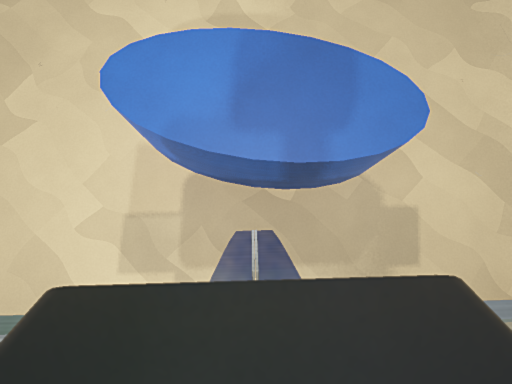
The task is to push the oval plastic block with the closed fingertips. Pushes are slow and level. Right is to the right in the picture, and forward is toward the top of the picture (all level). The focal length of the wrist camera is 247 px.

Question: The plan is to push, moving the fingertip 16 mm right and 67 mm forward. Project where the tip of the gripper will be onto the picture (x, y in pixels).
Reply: [287, 95]

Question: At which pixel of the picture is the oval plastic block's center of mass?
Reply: [260, 118]

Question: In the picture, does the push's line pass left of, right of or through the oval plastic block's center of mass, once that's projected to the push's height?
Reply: Right of it

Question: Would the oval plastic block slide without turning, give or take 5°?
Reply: No.

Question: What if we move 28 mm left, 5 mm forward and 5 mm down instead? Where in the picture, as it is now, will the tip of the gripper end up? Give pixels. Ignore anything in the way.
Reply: [193, 225]

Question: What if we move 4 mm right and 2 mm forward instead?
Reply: [264, 230]
